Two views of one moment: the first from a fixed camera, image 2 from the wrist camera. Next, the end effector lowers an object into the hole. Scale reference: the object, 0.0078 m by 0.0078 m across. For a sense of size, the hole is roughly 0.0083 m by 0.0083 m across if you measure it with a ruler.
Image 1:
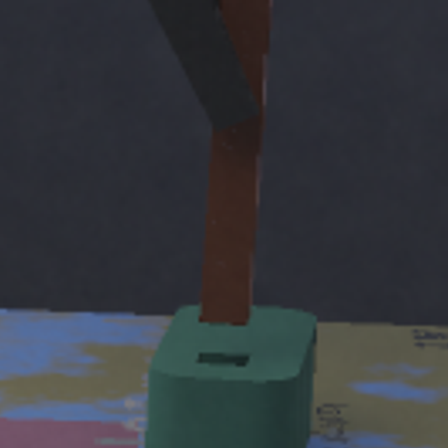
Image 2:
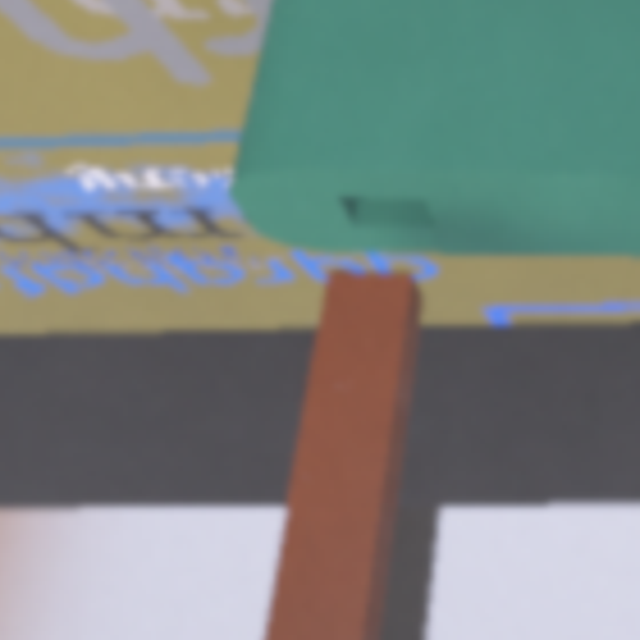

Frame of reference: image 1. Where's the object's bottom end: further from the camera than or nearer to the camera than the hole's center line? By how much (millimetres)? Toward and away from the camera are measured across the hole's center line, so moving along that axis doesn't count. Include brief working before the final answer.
Image 1: leading end at (225,319), hole at (223,359)
Image 2: leading end at (377,282), hole at (388,212)
Let g be the gap along the axis, d the offset away from image 1's camera, and s the offset to the right in image 1
s ≈ 0.0 mm
In image 1 it looks 6.4 mm out along the axis: 0.98 g + 0.22 d = 6.4
In image 2 it looks 0.0 mm across the axis (right is positive): 0.96 d + 0.28 s = 0.0
Solving: g = 6.5 mm, d = 0.0 mm
=> 0.0 mm
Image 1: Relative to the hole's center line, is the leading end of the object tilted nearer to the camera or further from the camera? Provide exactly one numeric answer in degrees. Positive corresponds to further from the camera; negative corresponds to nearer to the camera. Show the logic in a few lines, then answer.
If it were straight, the object would be seen about 78° from end-on
It's seen about 78° from end-on
Its tail end leans 78 - 78 = 0°
=> 0
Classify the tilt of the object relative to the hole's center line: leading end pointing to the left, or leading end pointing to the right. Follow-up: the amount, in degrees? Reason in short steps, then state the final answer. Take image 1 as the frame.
Leading end at (225,319)
50 mm back along its center line: (245,15)
If it were straight, that would be at (242,14)
The difference has a component of 3.3 px to the right
At about 6.2 px/mm, that's 3.3 / 6.2 = 0.5 mm
Its tail end leans asin(0.5 / 50) = 1° that way, so its leading end points to the left
=> Left, 1 deg
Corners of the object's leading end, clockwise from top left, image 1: (203,313), (251,316), (246,326), (199,322)
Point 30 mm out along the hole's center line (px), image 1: (233,177)
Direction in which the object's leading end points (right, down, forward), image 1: [-0.08, 0.99, 0.10]
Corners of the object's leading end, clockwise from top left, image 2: (328,269), (412,271), (424,294), (344,293)
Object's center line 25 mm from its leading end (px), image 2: (329,599)
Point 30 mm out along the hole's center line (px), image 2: (333,576)
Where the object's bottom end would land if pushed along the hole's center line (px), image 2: (387,212)
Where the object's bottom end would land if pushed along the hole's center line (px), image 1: (222,359)
